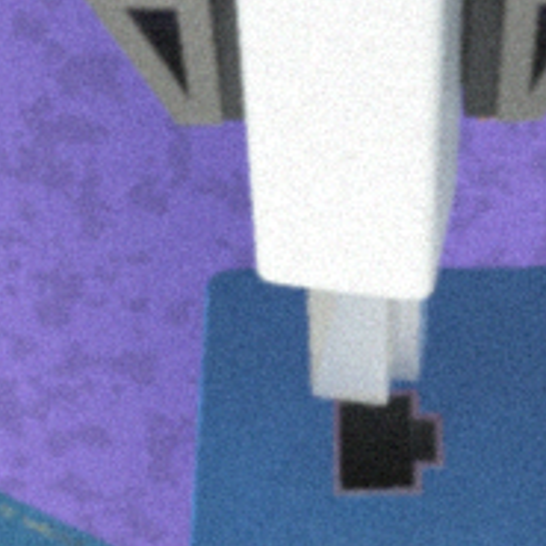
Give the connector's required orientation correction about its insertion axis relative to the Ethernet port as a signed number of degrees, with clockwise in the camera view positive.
-11°
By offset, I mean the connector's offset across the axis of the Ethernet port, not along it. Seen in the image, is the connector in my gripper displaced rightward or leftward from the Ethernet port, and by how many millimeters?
Leftward, 1.4 mm
